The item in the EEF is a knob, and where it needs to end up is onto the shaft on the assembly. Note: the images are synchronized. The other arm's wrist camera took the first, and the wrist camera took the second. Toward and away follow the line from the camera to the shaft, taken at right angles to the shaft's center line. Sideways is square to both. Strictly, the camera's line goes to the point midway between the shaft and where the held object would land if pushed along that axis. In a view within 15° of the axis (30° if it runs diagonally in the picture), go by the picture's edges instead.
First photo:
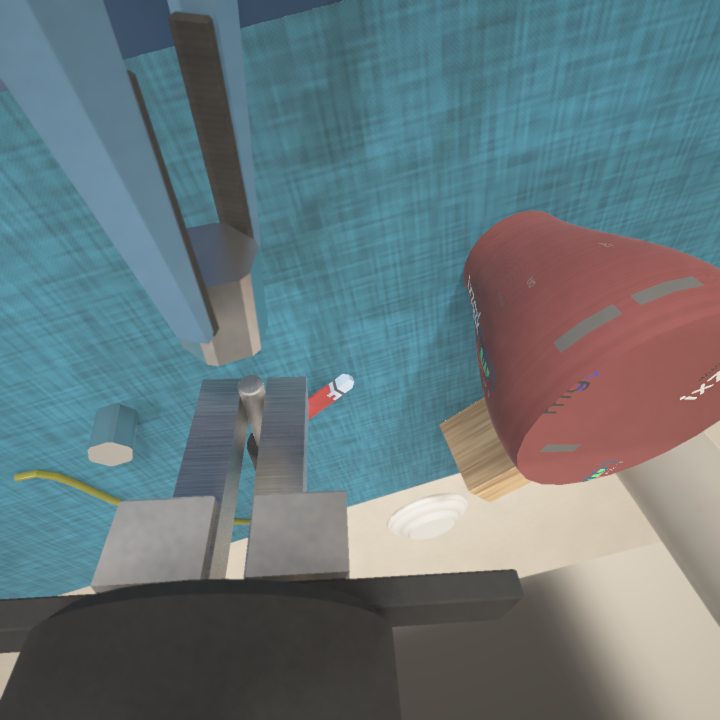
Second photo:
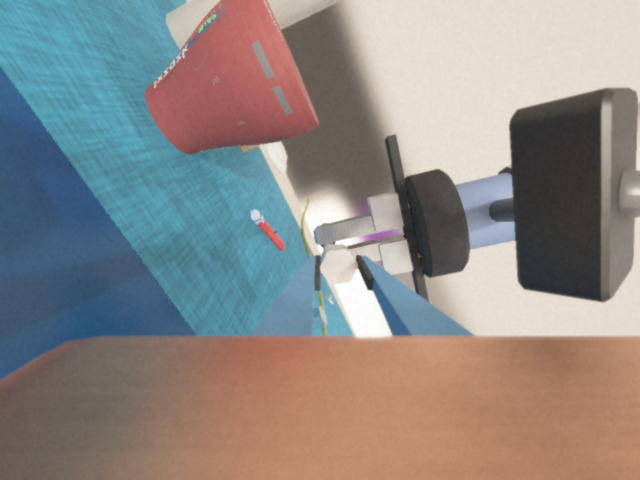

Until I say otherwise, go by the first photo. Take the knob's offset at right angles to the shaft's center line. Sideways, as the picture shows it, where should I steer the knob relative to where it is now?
Further right

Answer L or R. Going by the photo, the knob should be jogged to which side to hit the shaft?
R

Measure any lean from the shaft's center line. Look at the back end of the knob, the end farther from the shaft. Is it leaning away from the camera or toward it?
Toward it

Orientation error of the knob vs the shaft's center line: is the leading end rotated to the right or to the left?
left

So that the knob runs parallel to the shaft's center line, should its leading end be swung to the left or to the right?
right

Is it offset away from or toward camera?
Toward

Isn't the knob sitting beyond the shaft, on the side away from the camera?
No
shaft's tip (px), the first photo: [250, 384]
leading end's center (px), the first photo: [225, 332]
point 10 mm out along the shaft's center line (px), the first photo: [244, 363]
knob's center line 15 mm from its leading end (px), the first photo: [214, 285]
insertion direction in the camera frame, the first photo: [-0.04, 0.61, 0.79]
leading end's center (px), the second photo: [336, 259]
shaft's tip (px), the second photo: [328, 250]
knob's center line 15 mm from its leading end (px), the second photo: [338, 264]
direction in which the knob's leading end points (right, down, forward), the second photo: [0.00, -0.12, 0.99]
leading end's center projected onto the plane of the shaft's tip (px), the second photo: [334, 249]
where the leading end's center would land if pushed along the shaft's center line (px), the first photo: [245, 396]
